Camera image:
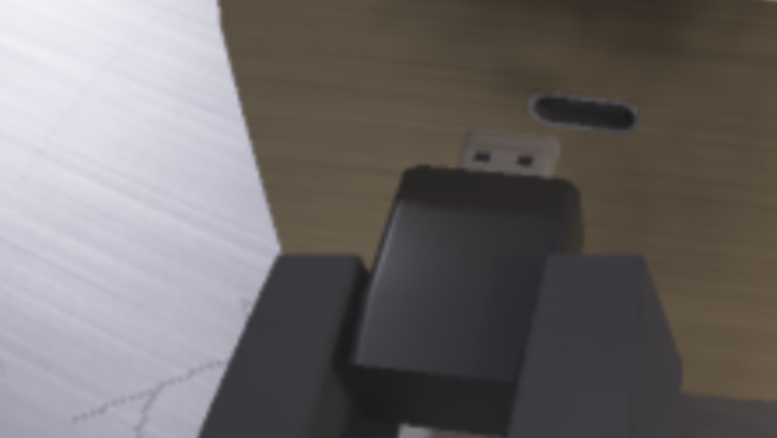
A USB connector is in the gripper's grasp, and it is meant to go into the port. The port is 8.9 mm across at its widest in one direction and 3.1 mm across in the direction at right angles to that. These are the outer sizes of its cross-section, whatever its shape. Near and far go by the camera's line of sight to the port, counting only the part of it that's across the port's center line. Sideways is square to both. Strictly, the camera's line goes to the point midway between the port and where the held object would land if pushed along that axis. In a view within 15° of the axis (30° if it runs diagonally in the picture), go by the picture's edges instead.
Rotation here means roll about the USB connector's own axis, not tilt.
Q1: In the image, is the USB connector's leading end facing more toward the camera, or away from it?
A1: Away

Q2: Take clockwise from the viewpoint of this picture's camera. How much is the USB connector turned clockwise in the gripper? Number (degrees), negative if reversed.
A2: 10

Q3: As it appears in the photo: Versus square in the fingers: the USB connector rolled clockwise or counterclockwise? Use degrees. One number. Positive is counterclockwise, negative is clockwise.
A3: -10
